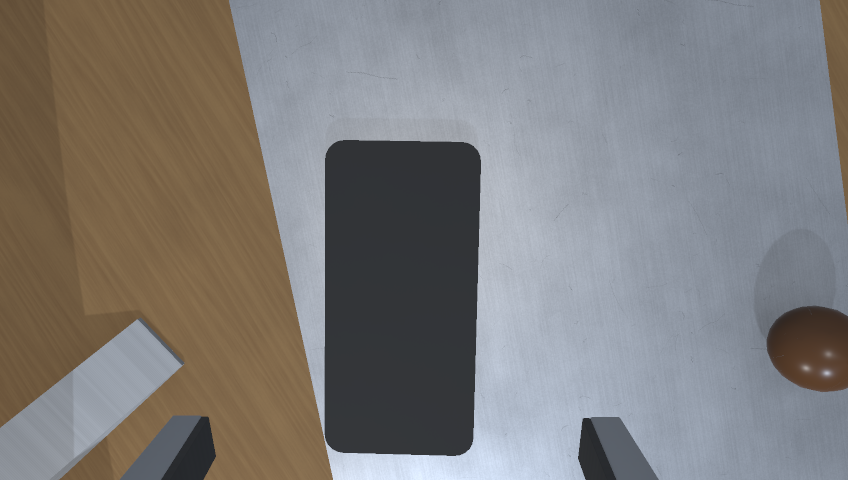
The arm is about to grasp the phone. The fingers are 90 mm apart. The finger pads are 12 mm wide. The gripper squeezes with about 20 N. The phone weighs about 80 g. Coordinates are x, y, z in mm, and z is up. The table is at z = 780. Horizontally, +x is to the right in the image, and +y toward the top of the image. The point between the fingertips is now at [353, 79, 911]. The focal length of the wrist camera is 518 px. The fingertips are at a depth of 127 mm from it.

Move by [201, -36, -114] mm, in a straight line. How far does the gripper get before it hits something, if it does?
All the way

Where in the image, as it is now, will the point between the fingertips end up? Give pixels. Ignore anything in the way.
[847, 400]
